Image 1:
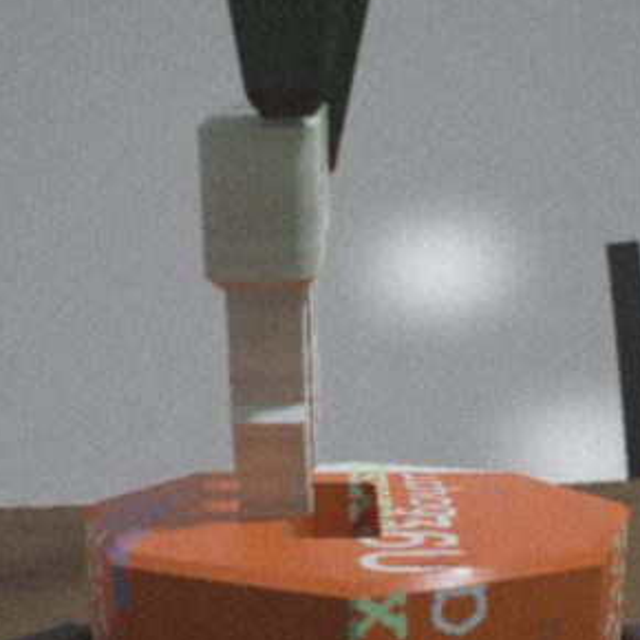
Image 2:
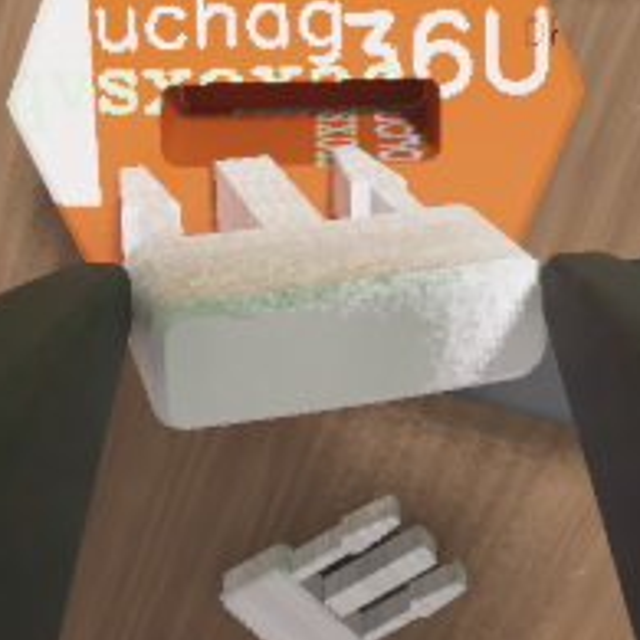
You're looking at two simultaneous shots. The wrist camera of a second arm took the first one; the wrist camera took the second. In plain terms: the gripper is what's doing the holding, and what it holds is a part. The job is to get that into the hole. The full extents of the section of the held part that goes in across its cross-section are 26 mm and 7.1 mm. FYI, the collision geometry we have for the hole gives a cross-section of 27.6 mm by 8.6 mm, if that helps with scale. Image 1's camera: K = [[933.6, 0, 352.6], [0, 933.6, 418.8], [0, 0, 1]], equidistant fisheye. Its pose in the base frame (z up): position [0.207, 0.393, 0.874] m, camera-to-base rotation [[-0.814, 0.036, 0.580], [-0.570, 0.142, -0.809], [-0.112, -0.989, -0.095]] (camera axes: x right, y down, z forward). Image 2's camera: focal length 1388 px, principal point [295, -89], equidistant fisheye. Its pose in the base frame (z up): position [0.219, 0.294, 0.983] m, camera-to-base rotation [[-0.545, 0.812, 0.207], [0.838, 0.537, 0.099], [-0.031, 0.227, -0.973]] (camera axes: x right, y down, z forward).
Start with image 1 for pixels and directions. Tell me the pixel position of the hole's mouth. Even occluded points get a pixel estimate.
[336, 506]
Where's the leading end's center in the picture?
[283, 463]
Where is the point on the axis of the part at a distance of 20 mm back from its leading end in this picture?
[275, 281]
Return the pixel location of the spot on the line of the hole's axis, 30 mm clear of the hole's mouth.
[335, 207]
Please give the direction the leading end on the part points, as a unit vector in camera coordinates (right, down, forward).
[0.01, 0.92, 0.38]
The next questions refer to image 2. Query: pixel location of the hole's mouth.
[300, 123]
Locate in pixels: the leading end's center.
[241, 191]
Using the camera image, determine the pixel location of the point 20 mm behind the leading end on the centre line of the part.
[296, 264]
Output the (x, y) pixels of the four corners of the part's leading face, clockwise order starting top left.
[119, 168], [357, 144], [358, 212], [123, 238]
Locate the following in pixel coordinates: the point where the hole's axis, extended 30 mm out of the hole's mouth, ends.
[295, 227]
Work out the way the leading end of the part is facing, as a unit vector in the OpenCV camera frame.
[-0.26, -0.11, 0.96]
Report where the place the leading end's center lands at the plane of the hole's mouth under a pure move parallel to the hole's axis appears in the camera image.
[243, 180]
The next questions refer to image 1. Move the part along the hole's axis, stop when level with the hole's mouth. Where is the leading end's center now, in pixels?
[283, 495]
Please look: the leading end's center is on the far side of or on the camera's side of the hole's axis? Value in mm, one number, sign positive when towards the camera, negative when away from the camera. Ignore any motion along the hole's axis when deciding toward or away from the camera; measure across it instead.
-6
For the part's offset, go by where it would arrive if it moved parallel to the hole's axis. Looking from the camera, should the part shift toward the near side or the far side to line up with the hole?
Near side
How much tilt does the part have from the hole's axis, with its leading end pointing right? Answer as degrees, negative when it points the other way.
+1.3
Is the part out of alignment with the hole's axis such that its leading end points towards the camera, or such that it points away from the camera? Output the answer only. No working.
away
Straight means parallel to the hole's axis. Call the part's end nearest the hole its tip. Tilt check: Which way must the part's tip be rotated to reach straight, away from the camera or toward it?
The tip must be rotated 16.1° toward the camera.
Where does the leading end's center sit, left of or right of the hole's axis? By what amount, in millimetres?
5 mm left
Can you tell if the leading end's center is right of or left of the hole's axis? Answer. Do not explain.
left
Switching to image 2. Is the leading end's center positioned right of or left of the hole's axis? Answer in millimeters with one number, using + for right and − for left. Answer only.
-5
